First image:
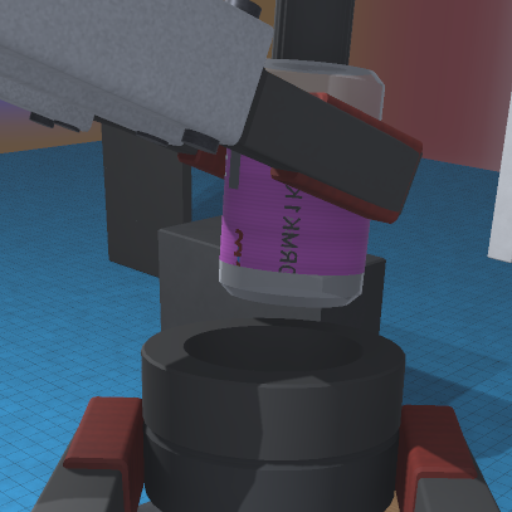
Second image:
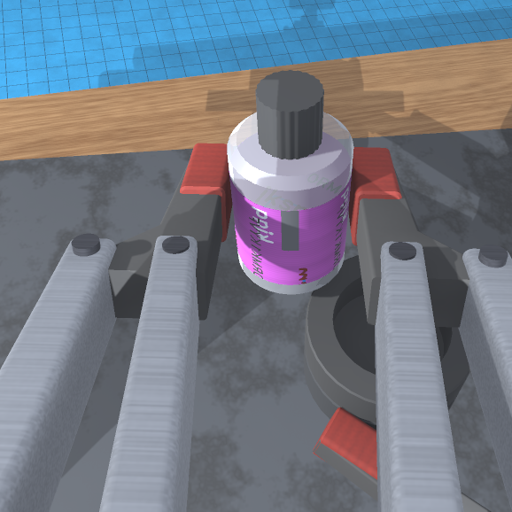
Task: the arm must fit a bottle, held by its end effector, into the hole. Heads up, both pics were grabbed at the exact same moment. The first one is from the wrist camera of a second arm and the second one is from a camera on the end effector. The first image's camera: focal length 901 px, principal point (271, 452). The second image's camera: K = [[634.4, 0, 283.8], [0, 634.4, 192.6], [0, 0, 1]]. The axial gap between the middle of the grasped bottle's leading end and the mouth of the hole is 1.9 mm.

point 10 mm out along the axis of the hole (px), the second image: (398, 300)
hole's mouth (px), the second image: (392, 322)
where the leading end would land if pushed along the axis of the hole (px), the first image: (288, 307)
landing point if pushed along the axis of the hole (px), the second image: (291, 259)
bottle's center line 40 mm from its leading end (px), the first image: (310, 57)
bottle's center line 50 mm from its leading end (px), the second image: (289, 91)
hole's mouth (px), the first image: (273, 346)
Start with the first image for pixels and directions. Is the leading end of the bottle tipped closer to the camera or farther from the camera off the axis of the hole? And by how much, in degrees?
closer, 3 degrees
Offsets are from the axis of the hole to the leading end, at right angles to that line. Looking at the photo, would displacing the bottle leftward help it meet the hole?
Yes
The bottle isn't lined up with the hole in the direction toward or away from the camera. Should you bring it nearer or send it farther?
Nearer
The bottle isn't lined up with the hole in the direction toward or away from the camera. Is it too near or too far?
Too far
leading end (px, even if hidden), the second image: (291, 255)
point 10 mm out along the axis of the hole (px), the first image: (275, 280)
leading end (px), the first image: (289, 296)
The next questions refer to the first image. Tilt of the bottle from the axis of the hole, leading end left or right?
left
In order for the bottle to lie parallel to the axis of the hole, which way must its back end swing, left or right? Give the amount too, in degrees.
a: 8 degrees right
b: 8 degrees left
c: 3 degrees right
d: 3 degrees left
d
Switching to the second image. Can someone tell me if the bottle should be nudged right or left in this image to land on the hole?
It should be nudged right.
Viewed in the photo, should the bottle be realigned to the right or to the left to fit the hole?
Right
